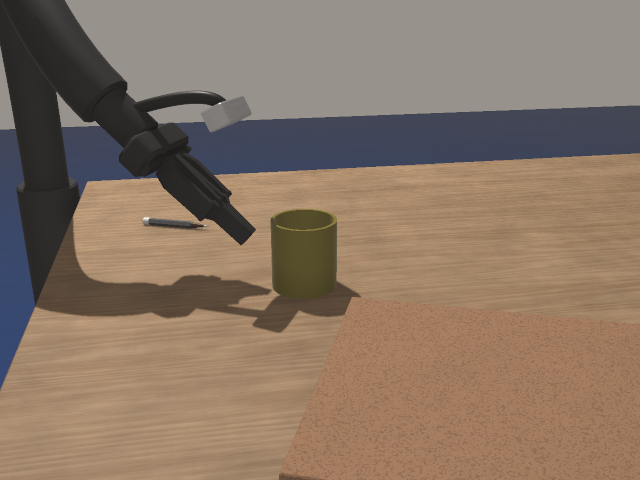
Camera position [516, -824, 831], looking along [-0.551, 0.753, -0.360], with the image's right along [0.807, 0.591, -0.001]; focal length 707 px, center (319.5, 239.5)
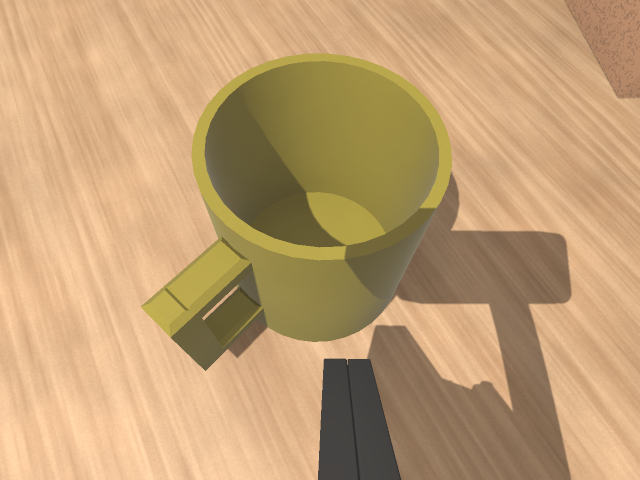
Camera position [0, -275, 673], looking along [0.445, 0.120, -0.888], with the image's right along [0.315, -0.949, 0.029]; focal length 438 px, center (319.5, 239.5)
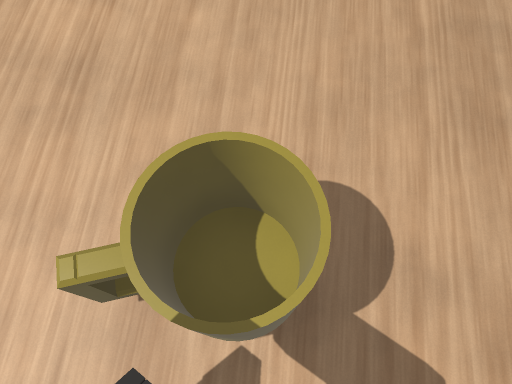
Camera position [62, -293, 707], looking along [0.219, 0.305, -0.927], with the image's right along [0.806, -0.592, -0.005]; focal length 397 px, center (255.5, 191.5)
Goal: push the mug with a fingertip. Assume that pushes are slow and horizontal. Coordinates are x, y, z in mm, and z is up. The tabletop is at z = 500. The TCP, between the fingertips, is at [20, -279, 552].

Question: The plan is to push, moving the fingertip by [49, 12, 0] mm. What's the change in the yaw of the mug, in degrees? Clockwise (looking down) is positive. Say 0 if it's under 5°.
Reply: -18
